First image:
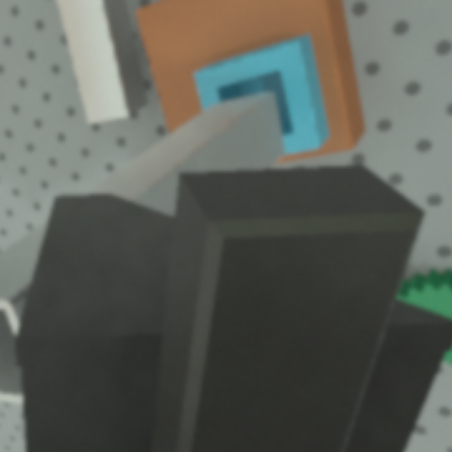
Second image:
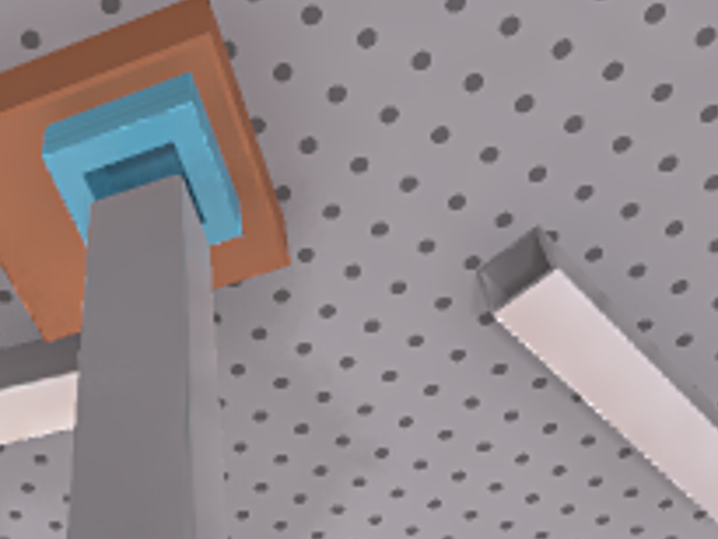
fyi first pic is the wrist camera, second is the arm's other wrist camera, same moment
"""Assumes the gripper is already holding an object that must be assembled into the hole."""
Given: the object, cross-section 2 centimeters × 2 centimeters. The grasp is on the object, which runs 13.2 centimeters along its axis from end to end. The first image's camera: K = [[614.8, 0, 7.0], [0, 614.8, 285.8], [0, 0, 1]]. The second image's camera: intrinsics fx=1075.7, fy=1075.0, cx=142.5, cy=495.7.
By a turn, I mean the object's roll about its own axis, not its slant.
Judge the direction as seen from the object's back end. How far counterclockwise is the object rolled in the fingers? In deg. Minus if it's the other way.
20
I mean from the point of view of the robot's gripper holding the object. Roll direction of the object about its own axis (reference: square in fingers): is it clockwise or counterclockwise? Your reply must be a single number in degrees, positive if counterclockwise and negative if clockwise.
20
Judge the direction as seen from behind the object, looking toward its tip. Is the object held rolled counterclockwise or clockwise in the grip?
Counterclockwise
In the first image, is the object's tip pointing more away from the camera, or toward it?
Away
